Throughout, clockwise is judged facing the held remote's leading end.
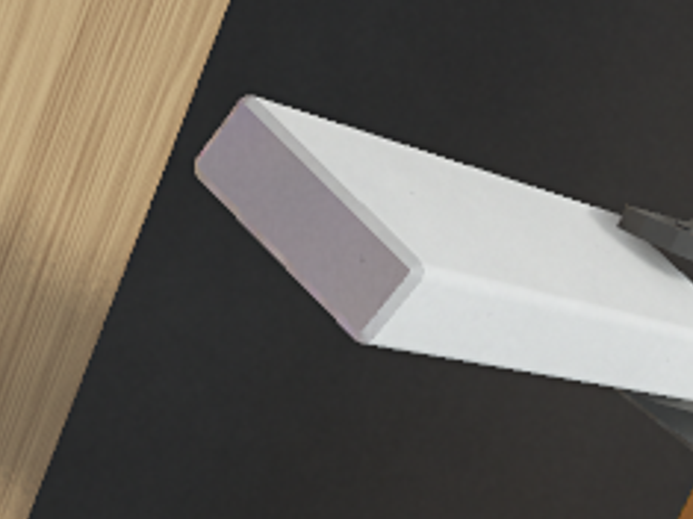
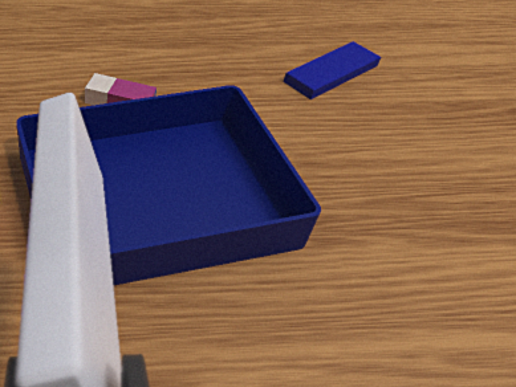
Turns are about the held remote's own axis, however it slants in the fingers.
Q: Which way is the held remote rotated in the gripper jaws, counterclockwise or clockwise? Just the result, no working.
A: clockwise
